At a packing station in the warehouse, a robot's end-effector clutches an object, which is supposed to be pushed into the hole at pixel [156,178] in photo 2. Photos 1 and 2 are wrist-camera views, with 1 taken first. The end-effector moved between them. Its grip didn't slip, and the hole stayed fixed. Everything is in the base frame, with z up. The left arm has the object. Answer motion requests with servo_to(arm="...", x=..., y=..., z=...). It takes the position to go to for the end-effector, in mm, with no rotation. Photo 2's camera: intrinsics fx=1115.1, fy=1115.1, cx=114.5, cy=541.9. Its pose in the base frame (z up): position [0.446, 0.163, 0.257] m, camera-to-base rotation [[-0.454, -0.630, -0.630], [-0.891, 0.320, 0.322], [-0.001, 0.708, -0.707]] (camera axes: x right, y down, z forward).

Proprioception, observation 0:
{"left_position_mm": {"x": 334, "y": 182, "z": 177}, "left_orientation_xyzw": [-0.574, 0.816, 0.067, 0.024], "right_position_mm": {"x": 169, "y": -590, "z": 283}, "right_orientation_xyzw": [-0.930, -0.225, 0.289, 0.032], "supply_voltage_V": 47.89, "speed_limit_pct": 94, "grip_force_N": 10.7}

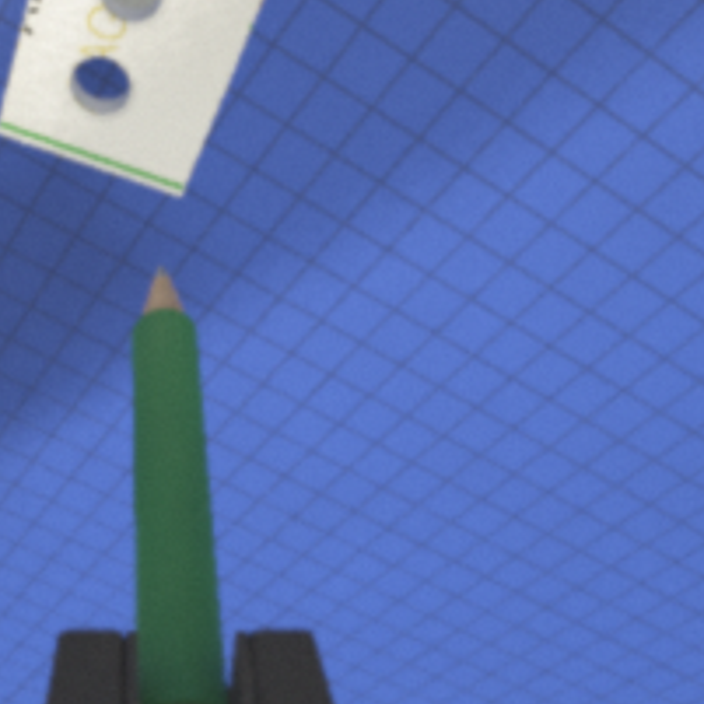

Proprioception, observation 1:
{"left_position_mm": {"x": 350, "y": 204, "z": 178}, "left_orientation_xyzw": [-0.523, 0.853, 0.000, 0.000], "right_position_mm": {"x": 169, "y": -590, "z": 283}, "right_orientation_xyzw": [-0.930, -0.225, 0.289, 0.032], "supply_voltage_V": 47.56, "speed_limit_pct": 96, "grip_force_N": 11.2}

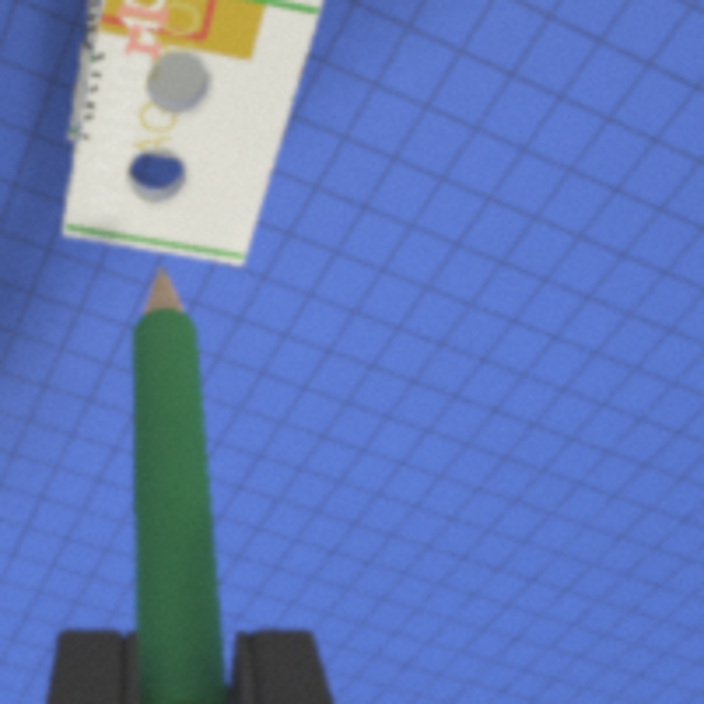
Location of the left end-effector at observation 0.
{"x": 334, "y": 182, "z": 177}
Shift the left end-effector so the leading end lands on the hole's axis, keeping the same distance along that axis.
servo_to(arm="left", x=350, y=204, z=178)
